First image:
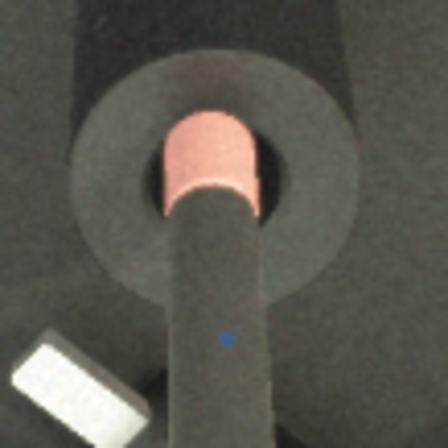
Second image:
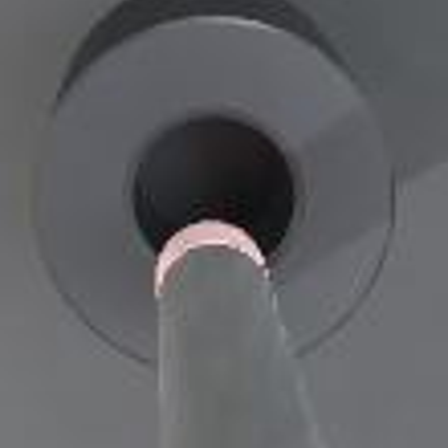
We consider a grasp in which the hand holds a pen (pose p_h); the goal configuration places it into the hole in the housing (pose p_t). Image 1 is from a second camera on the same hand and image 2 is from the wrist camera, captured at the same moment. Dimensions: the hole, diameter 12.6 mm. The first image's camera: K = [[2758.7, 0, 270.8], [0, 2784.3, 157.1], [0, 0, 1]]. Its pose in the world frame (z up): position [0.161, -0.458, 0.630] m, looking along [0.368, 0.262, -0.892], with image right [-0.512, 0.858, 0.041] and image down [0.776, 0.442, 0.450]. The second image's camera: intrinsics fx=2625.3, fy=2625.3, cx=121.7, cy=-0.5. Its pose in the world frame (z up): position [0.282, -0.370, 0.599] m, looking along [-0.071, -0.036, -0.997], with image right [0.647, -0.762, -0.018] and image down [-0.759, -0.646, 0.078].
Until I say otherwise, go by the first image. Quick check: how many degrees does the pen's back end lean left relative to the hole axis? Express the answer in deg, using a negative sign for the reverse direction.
0
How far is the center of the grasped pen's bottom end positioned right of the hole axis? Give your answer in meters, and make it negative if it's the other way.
-0.0005
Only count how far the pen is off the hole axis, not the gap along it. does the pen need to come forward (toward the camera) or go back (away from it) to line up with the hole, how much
back, 5.4 mm
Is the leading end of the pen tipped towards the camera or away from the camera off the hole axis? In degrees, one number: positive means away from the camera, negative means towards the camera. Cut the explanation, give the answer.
-3
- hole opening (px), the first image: (216, 187)
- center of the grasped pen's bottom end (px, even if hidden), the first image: (209, 146)
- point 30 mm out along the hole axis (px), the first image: (224, 352)
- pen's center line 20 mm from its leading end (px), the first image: (214, 259)
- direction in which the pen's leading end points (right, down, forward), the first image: [-0.04, -0.49, 0.87]
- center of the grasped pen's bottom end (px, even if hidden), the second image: (210, 273)
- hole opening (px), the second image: (213, 198)
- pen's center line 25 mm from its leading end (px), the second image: (219, 325)
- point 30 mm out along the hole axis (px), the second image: (221, 269)
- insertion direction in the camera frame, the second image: [0.02, -0.08, 1.00]
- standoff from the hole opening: 0.0021 m
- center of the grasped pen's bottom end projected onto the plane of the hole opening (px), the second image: (210, 268)
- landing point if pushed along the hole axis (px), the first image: (208, 135)
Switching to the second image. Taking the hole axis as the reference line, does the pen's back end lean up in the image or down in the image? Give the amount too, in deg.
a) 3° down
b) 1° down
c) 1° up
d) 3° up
d
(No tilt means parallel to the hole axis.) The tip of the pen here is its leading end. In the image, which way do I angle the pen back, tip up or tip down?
Tip up
